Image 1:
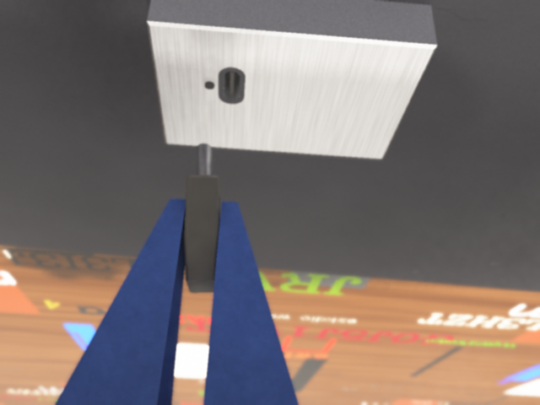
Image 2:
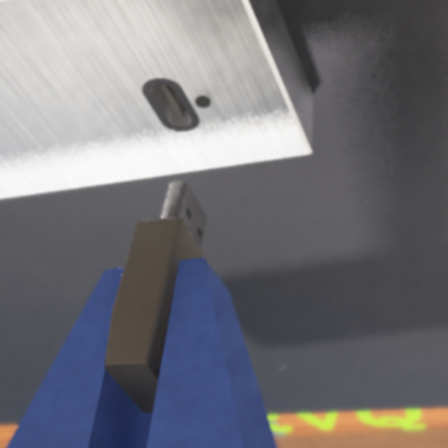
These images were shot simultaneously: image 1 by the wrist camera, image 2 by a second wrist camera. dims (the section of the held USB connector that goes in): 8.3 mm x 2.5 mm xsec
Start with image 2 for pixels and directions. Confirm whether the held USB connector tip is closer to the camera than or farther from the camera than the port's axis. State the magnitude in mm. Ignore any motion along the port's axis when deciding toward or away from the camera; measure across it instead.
Closer, 2.1 mm

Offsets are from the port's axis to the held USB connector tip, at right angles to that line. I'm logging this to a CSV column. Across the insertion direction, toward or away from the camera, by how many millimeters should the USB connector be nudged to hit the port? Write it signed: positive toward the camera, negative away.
-2.1

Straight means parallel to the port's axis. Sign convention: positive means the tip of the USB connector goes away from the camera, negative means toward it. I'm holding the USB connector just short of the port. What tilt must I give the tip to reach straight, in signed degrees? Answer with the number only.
-6

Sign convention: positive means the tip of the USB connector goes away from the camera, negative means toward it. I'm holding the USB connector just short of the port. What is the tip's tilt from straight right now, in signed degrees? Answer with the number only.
6

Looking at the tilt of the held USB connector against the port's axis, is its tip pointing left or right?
Right

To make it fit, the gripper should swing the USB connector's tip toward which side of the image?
Left
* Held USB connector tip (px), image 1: (204, 152)
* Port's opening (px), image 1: (231, 86)
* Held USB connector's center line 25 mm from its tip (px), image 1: (202, 286)
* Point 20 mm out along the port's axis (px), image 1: (224, 172)
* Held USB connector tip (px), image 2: (189, 202)
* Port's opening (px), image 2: (171, 105)
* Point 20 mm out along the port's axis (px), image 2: (157, 239)
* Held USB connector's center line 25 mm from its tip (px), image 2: (144, 388)
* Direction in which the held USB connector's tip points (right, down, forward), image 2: [0.13, -0.81, 0.57]
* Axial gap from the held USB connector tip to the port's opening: 15.7 mm
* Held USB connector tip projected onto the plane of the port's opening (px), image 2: (198, 98)
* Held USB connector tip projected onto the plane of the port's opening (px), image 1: (211, 86)
